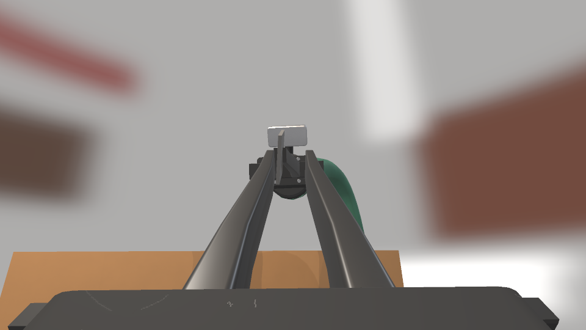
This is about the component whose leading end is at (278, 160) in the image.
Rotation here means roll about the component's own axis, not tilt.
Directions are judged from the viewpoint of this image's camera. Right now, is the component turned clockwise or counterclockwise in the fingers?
Clockwise
